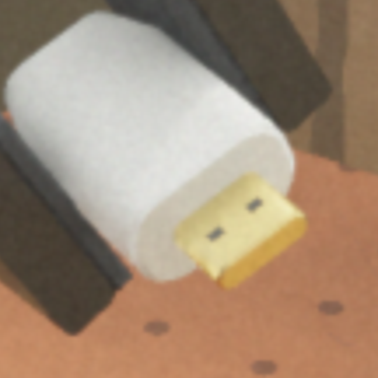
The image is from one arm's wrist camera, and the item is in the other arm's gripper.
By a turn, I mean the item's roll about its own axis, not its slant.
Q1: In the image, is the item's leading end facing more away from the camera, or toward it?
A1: toward
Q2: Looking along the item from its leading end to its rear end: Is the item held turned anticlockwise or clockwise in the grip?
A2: clockwise
